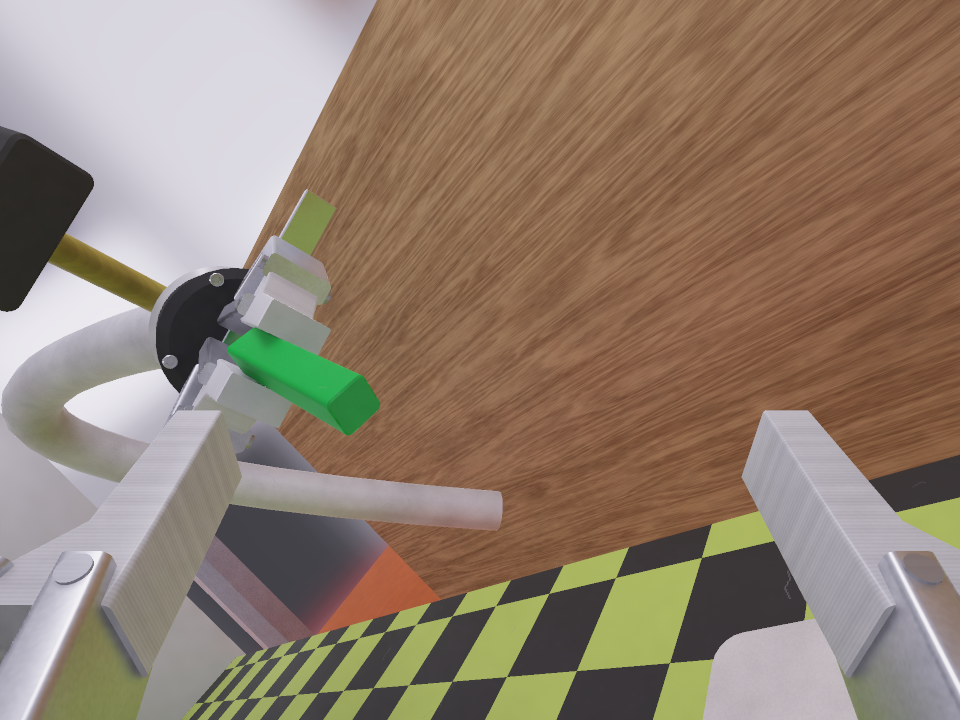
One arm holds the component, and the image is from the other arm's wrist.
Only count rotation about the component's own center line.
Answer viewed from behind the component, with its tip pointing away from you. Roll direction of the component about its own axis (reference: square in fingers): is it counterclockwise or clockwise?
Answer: counterclockwise
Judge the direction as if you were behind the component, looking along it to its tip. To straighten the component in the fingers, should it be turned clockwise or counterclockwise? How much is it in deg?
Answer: clockwise, 25°
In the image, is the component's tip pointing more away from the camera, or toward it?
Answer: toward
